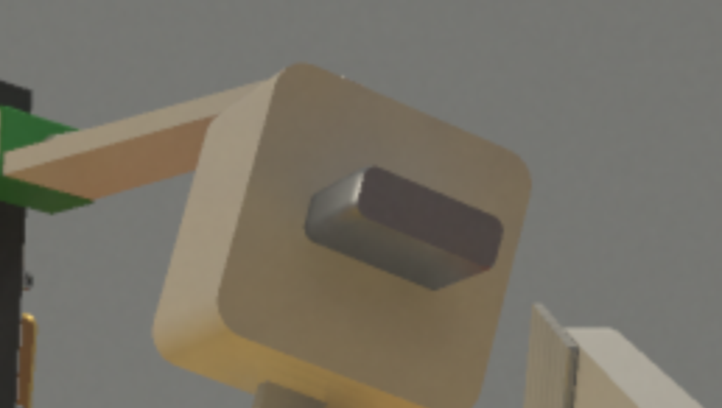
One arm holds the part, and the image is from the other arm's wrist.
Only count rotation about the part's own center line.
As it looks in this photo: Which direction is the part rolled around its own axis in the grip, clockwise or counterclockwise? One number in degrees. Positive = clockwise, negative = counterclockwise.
13

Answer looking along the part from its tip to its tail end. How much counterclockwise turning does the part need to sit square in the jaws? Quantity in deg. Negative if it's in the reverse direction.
13

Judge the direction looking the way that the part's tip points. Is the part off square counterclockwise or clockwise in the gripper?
Counterclockwise
